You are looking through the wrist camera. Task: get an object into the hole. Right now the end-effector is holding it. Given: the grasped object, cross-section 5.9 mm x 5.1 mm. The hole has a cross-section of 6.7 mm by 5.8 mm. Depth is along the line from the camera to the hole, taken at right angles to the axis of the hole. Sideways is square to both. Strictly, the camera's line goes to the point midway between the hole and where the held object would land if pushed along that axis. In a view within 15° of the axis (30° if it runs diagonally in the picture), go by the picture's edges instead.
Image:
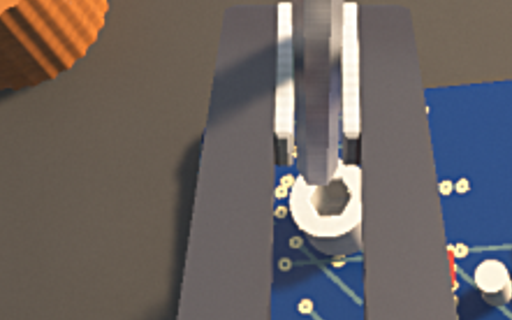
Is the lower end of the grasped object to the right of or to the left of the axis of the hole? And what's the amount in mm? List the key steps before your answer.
Lower end at (317, 169), hole at (329, 197)
Gap along the axis ≈ 9.0 mm
Pushed straight in, it lands at (331, 193)
Its miss has a component of 3.6 px right
Scale that way ≈ 6.65 px/mm
Offset = 3.6 / 6.65 = 0.5 mm
=> Right, 0.5 mm
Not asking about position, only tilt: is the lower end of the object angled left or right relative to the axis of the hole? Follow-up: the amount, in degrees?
Left, 10 degrees
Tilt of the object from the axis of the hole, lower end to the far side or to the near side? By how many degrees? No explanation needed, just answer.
Far side, 11 degrees
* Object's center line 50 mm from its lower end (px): (317, 23)
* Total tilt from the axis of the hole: 15 degrees
